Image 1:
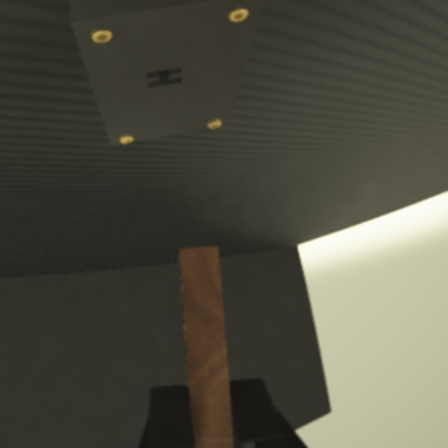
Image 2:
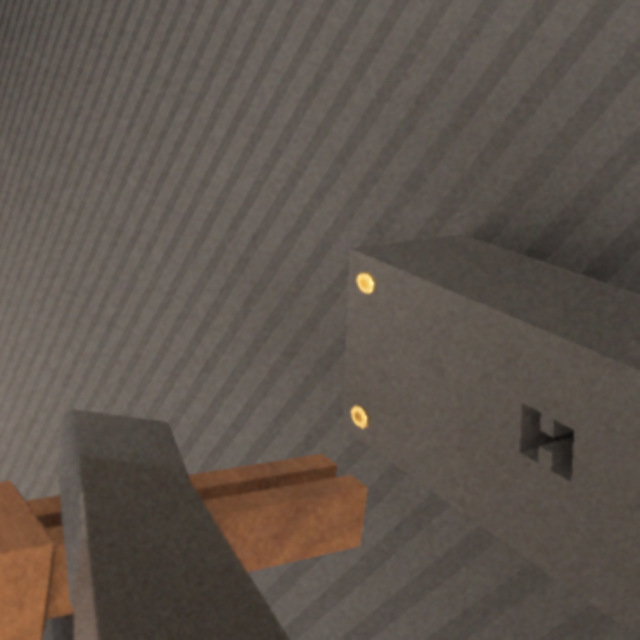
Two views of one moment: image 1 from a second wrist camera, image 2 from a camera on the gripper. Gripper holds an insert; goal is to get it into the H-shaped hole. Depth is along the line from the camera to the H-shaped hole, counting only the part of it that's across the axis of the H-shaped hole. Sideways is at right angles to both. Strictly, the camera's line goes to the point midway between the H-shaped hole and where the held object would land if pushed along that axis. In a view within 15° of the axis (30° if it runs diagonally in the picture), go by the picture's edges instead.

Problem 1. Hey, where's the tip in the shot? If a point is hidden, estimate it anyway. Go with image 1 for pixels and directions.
x=197, y=249
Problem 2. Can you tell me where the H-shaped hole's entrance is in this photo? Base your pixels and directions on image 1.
x=164, y=77
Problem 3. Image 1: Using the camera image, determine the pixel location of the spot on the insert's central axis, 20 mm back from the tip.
x=204, y=336
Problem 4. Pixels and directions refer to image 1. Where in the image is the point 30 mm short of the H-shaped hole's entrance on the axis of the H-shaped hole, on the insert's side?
x=186, y=191
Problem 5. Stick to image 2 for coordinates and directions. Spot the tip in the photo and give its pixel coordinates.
x=341, y=498
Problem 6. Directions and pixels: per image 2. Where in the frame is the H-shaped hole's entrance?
x=546, y=441
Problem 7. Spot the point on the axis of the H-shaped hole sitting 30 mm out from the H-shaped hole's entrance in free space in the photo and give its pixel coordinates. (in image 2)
x=412, y=478
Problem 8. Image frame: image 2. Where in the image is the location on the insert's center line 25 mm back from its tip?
x=205, y=524
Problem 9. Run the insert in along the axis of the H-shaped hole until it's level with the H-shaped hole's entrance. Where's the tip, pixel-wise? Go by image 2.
x=546, y=441
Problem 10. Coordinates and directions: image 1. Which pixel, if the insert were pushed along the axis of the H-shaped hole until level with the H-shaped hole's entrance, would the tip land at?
x=163, y=77
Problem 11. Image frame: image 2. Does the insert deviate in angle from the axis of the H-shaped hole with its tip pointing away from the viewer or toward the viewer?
Away
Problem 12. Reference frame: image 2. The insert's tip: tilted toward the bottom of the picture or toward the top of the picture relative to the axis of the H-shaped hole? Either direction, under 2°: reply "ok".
Down
